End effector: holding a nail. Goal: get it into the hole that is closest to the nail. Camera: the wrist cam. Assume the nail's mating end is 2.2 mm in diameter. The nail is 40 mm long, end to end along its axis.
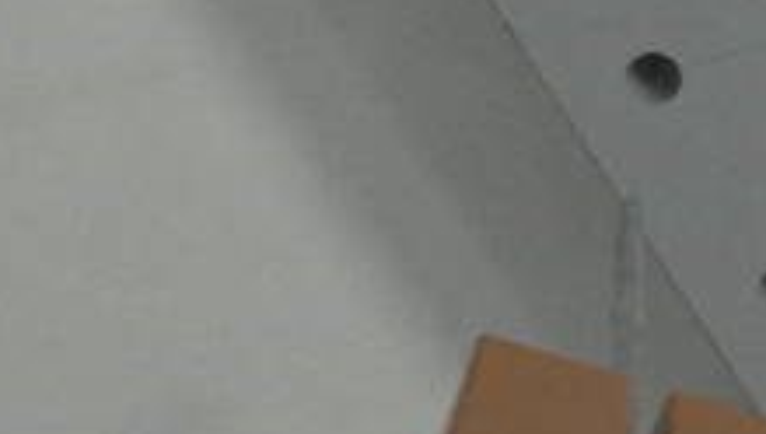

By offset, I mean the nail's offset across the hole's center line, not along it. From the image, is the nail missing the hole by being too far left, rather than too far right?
Yes

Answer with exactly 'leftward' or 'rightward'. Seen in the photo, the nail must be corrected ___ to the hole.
rightward
